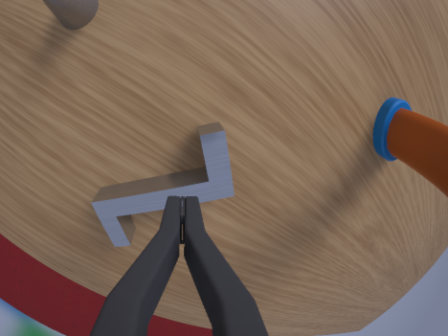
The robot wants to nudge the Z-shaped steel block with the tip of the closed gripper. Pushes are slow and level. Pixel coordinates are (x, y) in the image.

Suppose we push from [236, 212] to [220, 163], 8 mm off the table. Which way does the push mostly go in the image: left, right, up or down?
up

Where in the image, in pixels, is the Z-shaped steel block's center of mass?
[160, 191]

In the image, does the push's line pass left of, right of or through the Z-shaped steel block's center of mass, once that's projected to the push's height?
Right of it

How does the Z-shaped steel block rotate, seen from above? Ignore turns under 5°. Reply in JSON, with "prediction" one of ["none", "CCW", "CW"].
{"prediction": "CCW"}
